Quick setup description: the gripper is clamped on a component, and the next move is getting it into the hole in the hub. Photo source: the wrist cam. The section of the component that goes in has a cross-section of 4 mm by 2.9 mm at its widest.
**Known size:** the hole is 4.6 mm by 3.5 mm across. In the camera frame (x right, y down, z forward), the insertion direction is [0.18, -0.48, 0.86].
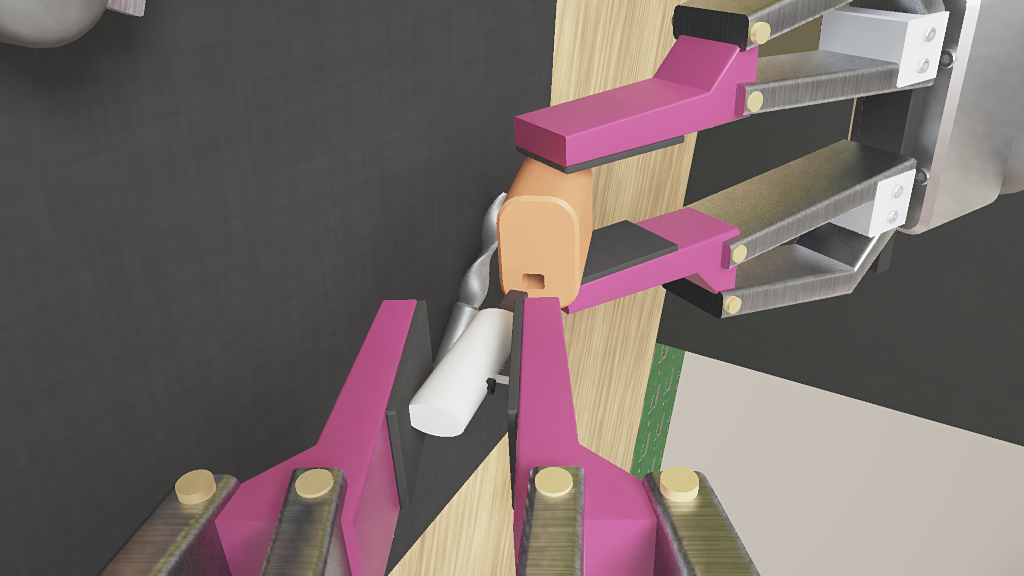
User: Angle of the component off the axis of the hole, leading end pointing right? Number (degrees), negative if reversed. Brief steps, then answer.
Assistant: Leading end at (518, 296)
30 mm back along its center line: (462, 378)
If it were straight, that would be at (487, 383)
The difference has a component of 25.5 px left
At about 5.91 px/mm, that's 25.5 / 5.91 = 4.3 mm
Its tail end leans asin(4.3 / 30) = 8° that way, so its leading end points right
=> 8
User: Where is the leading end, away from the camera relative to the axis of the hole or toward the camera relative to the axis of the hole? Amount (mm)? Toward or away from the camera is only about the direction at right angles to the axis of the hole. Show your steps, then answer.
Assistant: Leading end at (518, 296), hole at (533, 281)
Gap along the axis ≈ 3.3 mm
Pushed straight in, it lands at (521, 288)
Its miss has a component of 10.7 px away from the camera
Scale that way ≈ 4.22 px/mm
Offset = 10.7 / 4.22 = 2.5 mm
=> 2.5 mm away
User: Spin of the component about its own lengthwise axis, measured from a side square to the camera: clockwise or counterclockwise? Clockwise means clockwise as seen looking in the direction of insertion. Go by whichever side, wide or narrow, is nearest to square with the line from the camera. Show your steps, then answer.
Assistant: Across its leading end, its midline runs from (509, 295) to (528, 298)
Square to the camera, that would run from (510, 290) to (527, 302)
So it's rolled about 30° counterclockwise
=> Counterclockwise
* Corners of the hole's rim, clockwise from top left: (522, 273), (544, 274), (544, 289), (522, 288)
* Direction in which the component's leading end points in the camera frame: [0.33, -0.46, 0.83]
